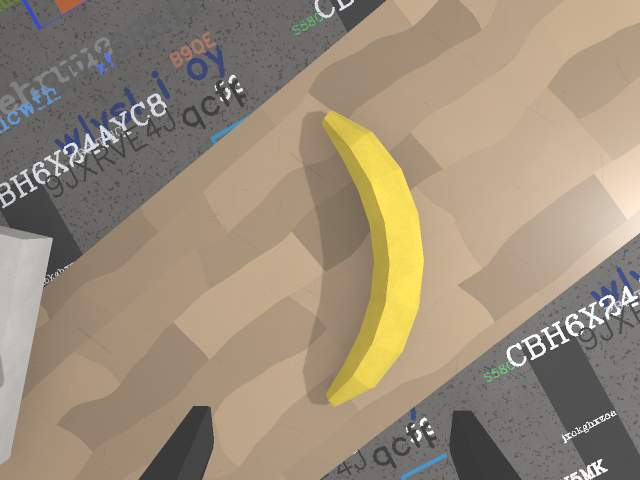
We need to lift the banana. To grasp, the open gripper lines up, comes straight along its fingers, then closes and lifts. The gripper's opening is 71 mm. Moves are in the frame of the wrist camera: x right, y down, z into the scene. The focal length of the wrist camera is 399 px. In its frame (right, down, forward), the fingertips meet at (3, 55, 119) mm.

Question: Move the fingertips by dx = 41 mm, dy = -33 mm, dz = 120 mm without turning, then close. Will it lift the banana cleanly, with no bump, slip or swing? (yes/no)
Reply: yes
